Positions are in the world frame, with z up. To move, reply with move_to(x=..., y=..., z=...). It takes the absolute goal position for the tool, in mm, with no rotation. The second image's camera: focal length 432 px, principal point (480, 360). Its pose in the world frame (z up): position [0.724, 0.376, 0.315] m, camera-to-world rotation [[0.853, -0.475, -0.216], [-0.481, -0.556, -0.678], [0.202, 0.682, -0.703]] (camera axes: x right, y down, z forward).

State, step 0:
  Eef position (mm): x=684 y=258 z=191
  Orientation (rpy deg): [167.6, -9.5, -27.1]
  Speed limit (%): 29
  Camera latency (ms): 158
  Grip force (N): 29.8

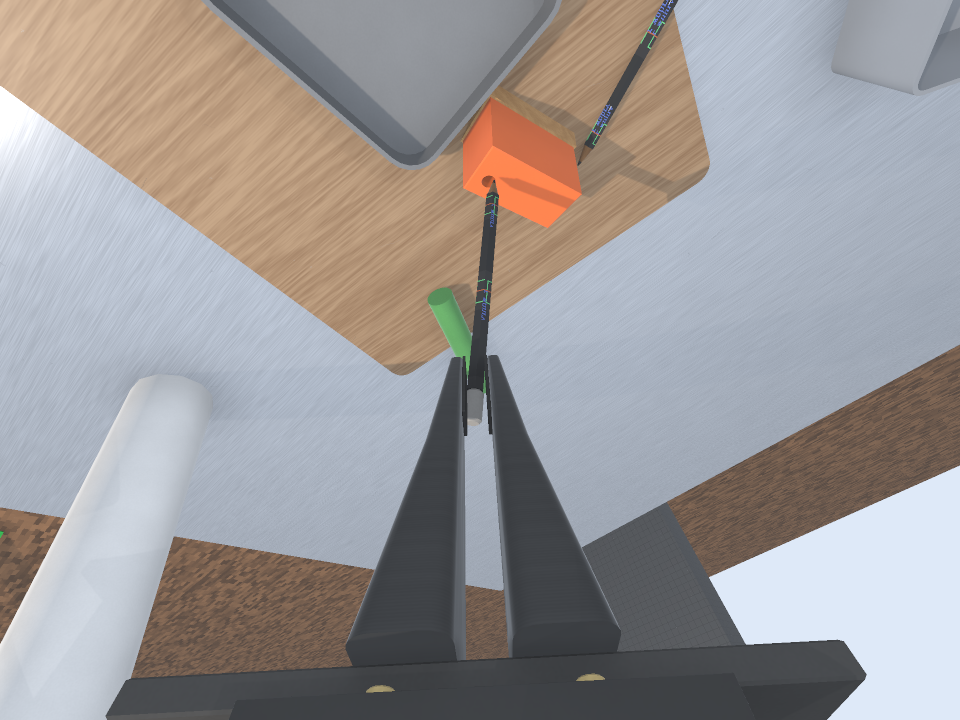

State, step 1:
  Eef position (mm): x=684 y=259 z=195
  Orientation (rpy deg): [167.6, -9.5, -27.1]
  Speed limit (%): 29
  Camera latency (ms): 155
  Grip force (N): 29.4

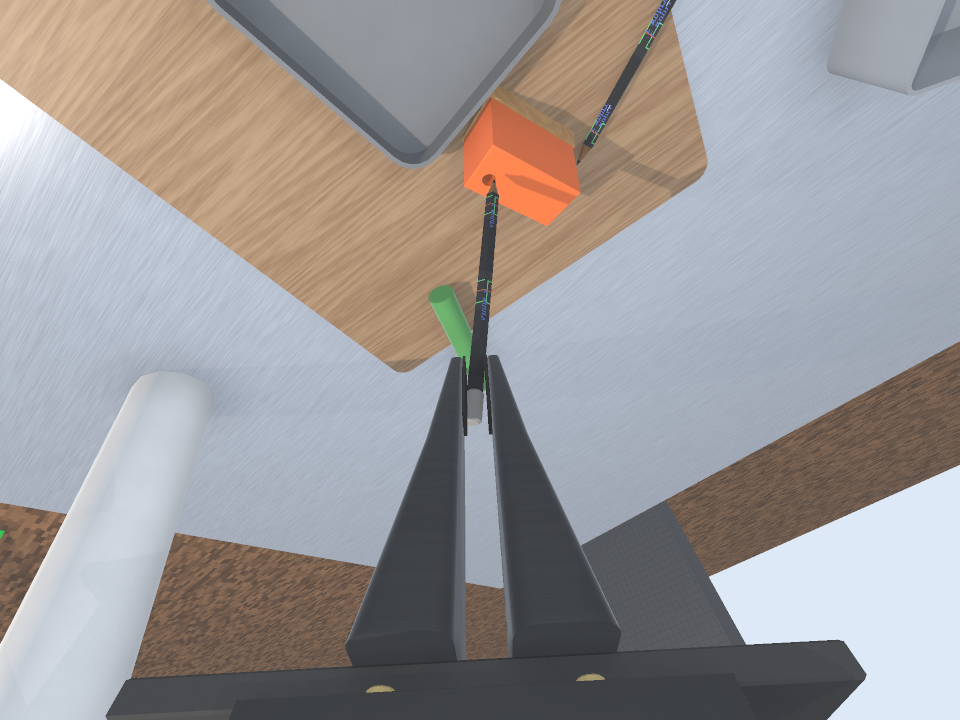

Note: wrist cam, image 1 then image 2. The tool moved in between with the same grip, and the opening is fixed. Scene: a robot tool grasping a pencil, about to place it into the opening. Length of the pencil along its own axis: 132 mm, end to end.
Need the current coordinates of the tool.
x=684 y=259 z=195
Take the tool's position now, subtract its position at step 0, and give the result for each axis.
x=0 y=1 z=4
